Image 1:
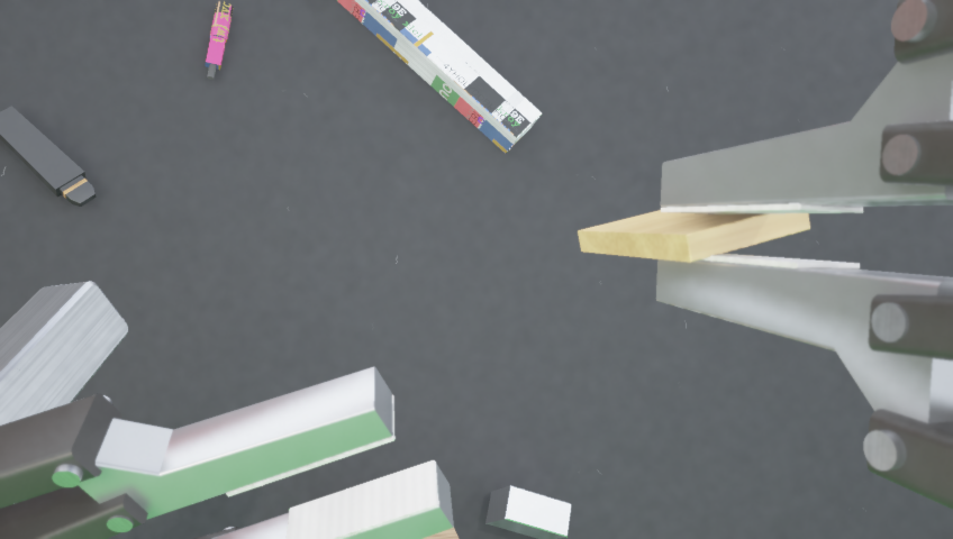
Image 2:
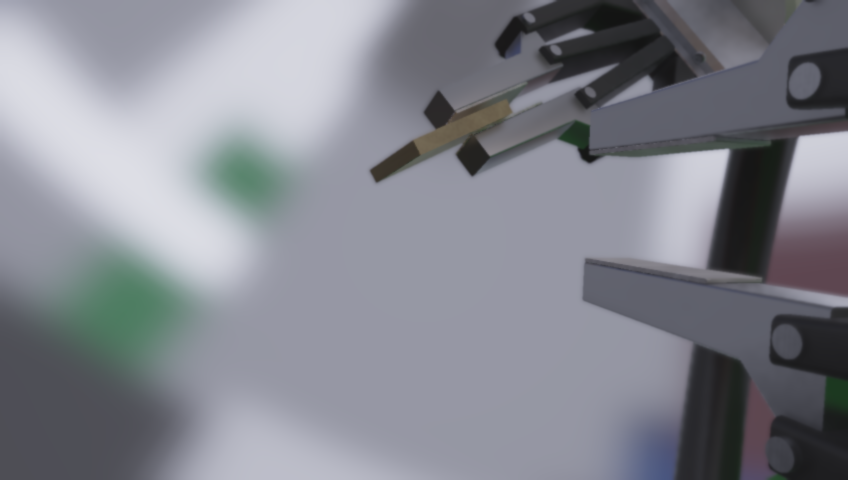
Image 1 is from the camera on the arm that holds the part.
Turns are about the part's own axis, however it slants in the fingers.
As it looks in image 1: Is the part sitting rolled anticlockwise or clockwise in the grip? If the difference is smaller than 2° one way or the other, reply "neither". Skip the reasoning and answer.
anticlockwise
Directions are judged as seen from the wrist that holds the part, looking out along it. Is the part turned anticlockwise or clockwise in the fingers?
anticlockwise
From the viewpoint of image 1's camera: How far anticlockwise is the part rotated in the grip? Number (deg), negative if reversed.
+14
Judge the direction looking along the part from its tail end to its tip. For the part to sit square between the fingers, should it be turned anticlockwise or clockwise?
clockwise
